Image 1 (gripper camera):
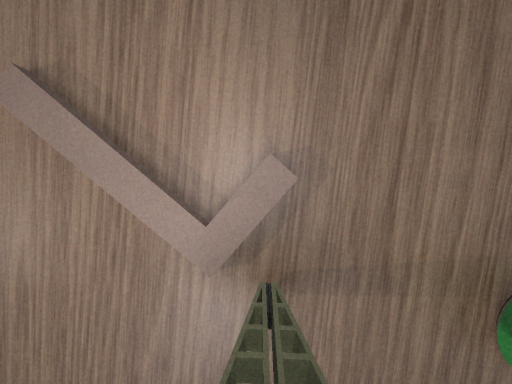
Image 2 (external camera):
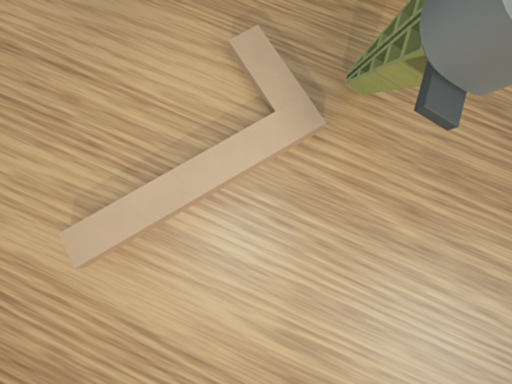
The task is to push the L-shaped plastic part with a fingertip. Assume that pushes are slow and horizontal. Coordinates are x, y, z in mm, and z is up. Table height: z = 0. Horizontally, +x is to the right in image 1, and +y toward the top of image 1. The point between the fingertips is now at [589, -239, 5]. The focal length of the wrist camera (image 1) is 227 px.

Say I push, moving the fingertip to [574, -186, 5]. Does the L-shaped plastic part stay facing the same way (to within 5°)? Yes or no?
No

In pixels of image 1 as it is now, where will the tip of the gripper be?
[244, 207]

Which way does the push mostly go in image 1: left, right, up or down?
up

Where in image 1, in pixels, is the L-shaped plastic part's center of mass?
[153, 181]

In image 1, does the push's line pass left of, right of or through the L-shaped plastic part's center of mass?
Right of it

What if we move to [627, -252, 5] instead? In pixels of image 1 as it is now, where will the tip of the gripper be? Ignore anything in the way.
[328, 311]

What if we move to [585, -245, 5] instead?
[261, 300]
